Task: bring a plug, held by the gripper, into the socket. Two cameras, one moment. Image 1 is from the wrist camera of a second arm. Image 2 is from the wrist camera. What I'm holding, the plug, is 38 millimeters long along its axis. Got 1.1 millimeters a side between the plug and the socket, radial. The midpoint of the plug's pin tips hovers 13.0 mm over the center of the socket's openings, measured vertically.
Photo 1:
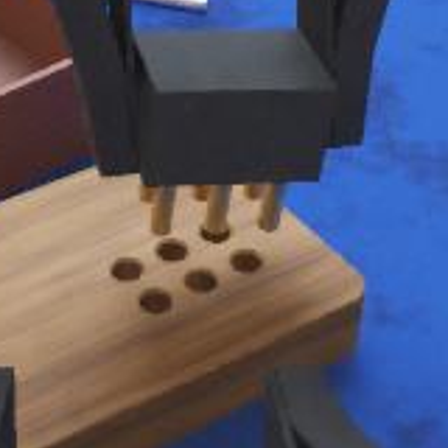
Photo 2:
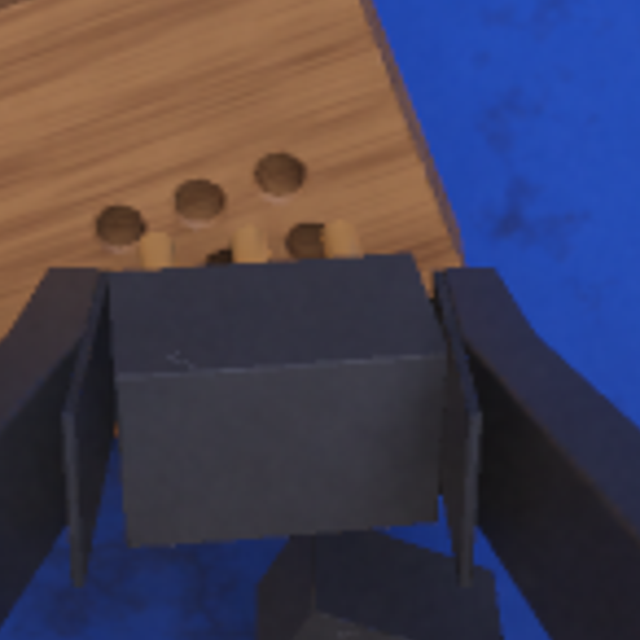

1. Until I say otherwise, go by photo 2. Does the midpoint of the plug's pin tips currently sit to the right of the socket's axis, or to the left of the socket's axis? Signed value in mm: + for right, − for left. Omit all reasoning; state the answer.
+4.8
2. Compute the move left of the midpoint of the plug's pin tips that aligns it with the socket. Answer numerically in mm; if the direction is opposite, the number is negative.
+4.8
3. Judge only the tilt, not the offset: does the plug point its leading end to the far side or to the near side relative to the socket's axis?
far side
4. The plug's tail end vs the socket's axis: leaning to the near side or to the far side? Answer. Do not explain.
near side
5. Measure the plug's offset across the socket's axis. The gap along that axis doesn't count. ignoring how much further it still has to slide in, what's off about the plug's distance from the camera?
it's too close
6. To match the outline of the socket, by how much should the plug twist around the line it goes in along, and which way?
Anticlockwise, 21°.
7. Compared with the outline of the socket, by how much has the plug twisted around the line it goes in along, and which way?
Clockwise, 21°.
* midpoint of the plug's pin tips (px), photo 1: (207, 211)
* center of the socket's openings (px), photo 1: (186, 264)
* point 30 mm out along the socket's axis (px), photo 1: (189, 156)
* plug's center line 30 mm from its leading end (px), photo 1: (227, 92)
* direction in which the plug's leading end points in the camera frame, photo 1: [-0.10, 0.81, 0.58]
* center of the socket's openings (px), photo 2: (214, 238)
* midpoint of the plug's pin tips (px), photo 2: (248, 280)
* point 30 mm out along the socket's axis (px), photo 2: (207, 369)
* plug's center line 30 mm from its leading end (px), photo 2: (275, 415)
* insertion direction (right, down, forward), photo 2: [0.00, -0.47, 0.88]
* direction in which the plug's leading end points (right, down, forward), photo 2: [-0.12, -0.43, 0.90]
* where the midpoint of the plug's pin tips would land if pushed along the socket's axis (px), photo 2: (249, 227)
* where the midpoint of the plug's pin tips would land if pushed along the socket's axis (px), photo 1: (206, 256)
